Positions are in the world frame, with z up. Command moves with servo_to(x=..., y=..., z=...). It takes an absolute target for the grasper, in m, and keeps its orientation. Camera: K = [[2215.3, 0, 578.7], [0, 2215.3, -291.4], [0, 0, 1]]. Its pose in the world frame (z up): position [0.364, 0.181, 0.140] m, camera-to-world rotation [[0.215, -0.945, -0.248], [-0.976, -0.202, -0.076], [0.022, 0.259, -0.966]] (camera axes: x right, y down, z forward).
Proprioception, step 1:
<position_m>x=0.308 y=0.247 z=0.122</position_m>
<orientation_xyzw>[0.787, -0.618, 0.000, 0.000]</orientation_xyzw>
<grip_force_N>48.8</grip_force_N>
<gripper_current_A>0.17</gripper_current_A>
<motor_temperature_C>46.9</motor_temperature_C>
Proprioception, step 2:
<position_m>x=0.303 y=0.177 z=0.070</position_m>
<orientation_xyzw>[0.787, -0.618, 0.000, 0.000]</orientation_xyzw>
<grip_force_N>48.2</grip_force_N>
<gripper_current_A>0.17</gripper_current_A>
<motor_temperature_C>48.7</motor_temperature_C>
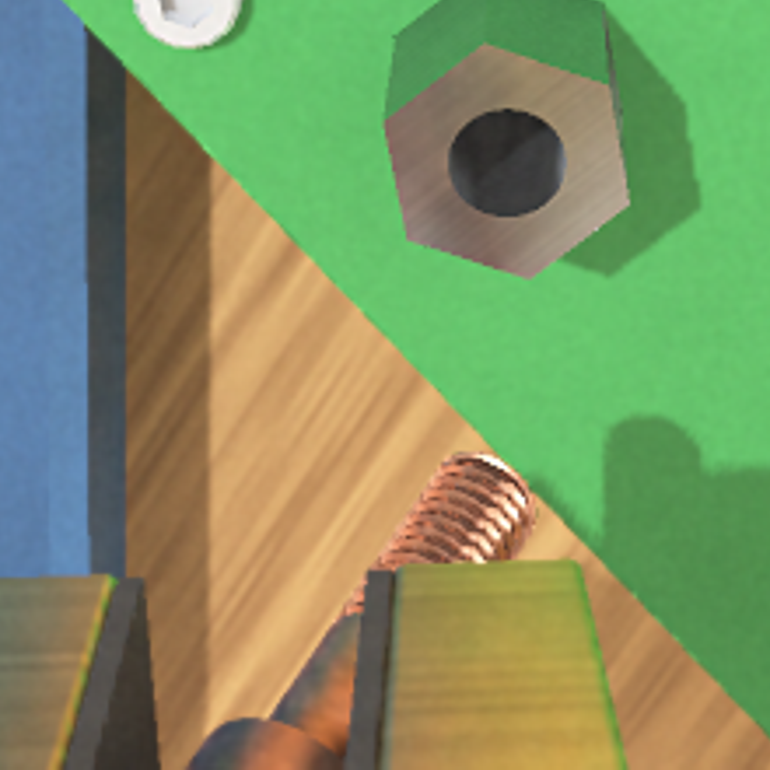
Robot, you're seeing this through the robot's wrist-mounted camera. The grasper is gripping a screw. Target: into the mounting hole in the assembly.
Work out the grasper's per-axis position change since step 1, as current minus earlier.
x=-0.005 y=-0.070 z=-0.052
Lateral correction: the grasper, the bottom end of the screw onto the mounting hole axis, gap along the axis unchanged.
servo_to(x=0.314, y=0.179, z=0.070)
